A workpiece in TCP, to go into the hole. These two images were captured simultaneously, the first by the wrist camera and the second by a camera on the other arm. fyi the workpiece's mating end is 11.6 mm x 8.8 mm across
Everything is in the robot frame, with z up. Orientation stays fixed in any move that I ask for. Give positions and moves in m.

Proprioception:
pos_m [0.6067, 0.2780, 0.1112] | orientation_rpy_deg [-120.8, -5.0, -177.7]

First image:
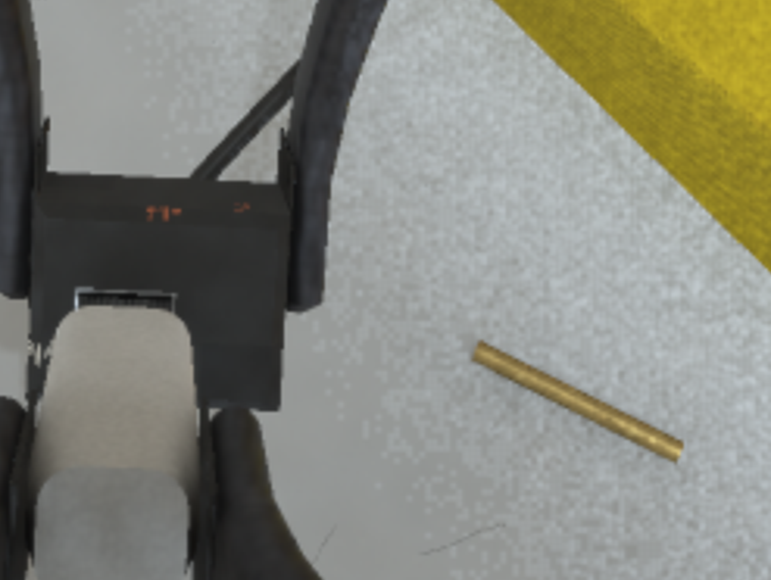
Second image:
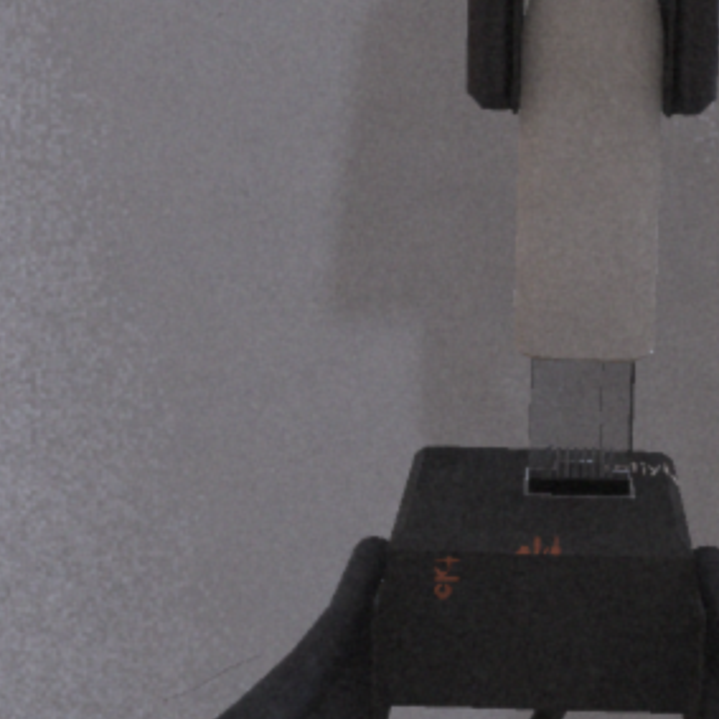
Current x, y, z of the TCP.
[0.6067, 0.2780, 0.1112]
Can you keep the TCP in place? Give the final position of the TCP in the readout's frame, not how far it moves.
[0.6067, 0.2780, 0.1112]
